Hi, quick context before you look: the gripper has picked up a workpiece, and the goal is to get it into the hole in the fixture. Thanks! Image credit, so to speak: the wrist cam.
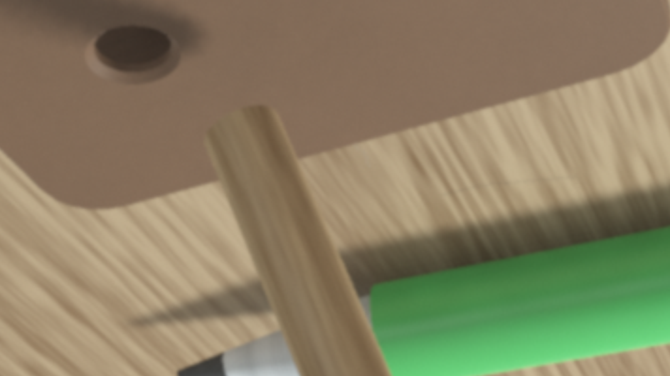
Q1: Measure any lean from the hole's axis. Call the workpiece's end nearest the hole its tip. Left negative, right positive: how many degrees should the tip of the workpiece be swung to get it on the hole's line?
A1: 18°

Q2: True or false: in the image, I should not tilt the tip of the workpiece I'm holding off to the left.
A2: True

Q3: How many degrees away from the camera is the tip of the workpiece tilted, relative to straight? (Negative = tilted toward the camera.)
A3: -2°

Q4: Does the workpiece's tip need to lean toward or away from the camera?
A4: It needs to lean away from the camera.
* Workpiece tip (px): [241, 129]
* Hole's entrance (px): [133, 55]
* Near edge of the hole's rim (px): [131, 31]
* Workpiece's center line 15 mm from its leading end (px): [300, 269]
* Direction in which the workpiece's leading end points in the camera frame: [-0.31, -0.86, 0.42]
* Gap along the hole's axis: 8.3 mm
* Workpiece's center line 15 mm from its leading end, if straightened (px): [246, 275]
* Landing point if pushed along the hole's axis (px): [238, 55]
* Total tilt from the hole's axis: 18 degrees
